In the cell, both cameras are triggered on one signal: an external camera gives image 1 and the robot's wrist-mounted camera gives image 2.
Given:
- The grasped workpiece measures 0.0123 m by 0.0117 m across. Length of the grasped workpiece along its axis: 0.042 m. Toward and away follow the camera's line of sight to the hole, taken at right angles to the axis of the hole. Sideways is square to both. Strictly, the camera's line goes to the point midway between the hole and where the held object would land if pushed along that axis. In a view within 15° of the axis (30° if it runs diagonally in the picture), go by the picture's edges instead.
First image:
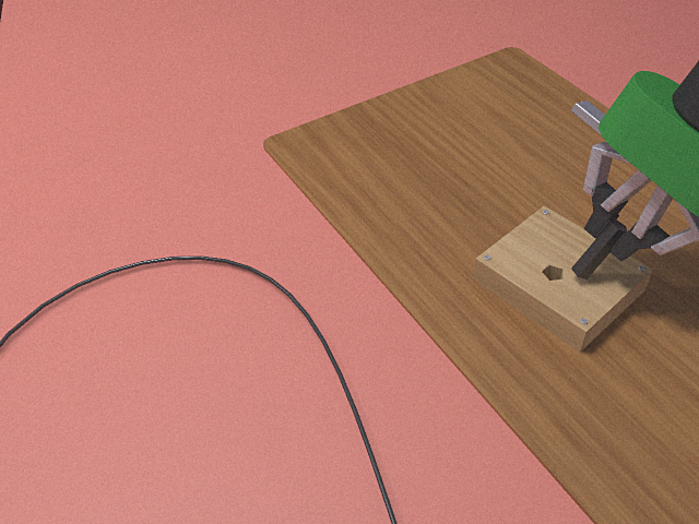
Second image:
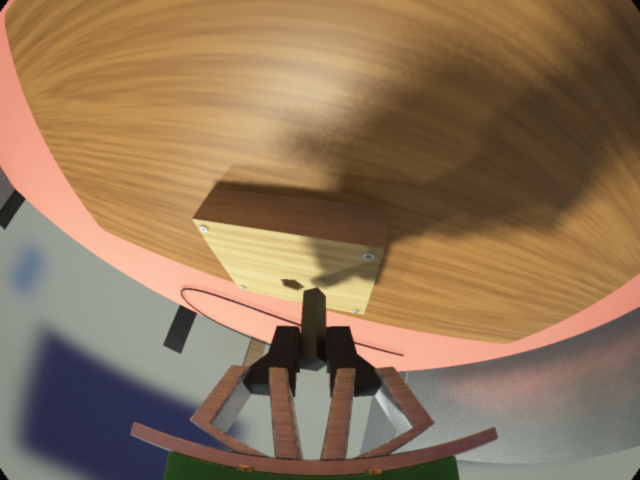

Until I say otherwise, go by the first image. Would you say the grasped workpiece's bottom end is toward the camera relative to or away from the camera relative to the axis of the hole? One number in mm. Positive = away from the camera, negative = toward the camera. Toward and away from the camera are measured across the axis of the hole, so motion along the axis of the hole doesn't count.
-1

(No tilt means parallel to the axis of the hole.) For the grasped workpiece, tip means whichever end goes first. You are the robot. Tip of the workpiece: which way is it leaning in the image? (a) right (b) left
b

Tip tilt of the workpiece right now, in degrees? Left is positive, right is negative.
+22°

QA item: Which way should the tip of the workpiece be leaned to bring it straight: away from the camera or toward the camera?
The tip should be leaned 16° away from the camera.

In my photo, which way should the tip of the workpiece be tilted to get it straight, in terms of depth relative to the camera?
Away from the camera
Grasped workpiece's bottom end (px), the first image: [579, 272]
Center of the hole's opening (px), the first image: [553, 272]
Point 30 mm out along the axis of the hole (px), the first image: [561, 240]
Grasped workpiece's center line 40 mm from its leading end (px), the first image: [617, 228]
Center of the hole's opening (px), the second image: [292, 284]
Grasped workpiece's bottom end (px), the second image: [313, 295]
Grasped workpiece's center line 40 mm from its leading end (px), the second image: [311, 360]
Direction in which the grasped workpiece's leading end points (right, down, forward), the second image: [0.00, -0.50, 0.87]
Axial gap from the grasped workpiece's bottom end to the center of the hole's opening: 6 mm
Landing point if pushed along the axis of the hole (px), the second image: [316, 285]
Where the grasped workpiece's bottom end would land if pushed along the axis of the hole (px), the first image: [577, 279]
